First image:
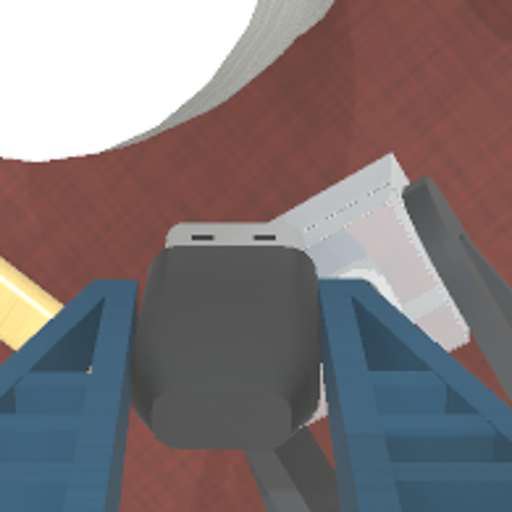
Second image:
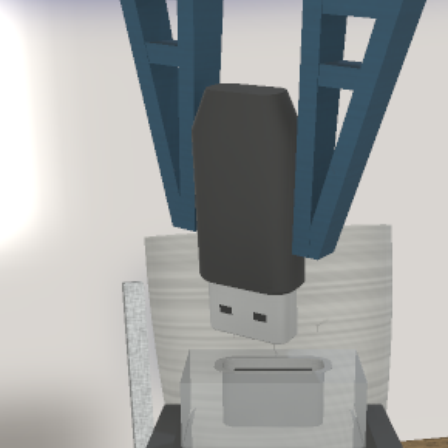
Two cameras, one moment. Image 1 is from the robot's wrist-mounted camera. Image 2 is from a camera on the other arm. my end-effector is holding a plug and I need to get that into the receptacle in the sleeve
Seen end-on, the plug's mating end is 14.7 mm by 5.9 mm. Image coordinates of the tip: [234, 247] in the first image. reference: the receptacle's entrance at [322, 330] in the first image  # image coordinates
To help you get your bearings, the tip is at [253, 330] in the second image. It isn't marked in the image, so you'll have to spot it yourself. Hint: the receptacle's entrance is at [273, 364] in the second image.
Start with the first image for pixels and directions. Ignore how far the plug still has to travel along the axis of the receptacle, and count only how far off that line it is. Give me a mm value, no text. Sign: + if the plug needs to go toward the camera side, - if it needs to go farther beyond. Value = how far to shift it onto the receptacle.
-6.9
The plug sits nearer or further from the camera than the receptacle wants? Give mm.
Nearer, 6.9 mm.
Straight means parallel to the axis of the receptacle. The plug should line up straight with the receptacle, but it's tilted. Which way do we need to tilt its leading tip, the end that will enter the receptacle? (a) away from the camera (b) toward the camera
a
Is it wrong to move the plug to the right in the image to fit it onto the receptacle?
No
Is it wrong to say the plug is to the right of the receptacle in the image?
Yes
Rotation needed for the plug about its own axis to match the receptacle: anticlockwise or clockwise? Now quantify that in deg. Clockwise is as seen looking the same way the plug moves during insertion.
31.8° anticlockwise
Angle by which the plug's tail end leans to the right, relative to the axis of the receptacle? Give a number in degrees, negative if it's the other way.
6.2
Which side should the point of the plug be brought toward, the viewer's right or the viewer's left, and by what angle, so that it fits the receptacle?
The viewer's right, 6.2°
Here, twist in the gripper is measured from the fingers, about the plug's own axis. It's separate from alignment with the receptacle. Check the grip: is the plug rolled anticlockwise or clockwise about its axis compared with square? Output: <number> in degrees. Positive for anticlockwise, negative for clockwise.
0.0
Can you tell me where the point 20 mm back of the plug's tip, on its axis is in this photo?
[228, 328]
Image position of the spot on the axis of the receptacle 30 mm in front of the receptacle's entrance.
[305, 423]
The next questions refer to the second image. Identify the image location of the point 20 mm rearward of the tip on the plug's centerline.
[249, 211]
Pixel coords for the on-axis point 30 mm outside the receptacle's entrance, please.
[273, 160]
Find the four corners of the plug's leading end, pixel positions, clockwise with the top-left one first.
[206, 328], [226, 315], [301, 333], [282, 346]
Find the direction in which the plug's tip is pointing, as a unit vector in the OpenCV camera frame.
[0.02, 0.88, 0.47]
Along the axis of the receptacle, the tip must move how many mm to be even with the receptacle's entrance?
1.9 mm
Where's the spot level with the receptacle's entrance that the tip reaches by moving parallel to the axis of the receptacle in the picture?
[253, 341]
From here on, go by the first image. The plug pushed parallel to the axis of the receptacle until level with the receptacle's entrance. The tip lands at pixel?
[236, 243]
